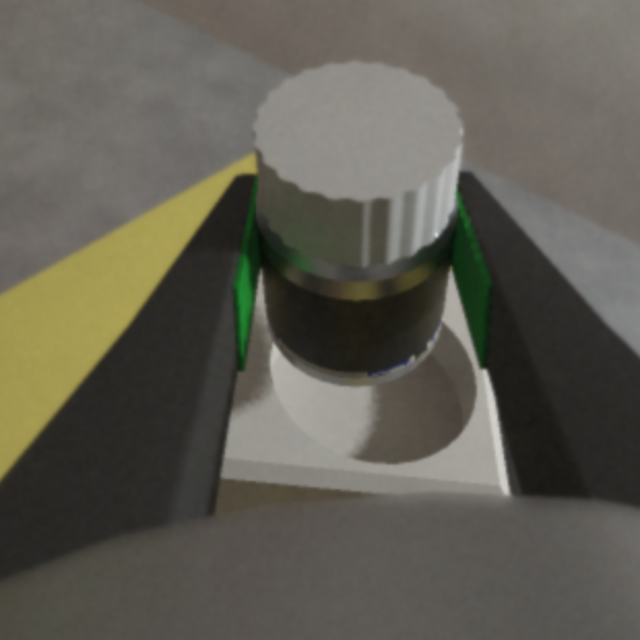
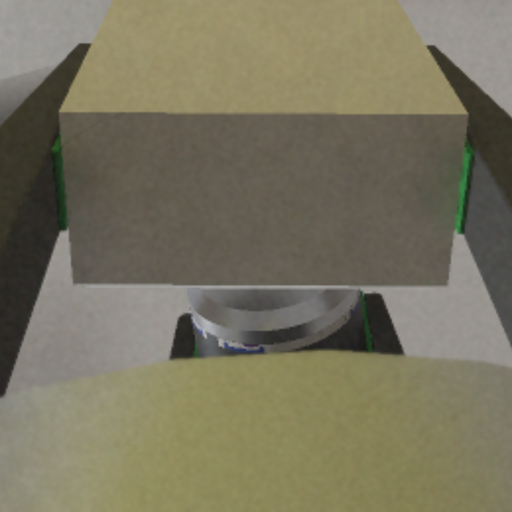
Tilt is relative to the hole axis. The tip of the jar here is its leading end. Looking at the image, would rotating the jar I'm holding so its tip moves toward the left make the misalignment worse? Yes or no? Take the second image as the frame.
Yes
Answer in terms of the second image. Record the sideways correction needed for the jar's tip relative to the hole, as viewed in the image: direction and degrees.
Right, 9°
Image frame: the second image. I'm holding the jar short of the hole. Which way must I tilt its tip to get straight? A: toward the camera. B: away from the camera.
A
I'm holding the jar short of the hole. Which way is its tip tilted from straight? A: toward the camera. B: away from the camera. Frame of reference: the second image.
B
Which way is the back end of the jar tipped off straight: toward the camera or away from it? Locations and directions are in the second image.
The back end is tipped toward the camera.
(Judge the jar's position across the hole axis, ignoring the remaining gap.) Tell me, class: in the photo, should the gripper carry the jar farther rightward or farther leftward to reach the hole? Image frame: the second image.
It should carry it farther leftward.
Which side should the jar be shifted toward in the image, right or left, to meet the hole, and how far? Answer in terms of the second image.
Left, 5 mm
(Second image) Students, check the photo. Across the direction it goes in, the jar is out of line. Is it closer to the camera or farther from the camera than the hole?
Farther
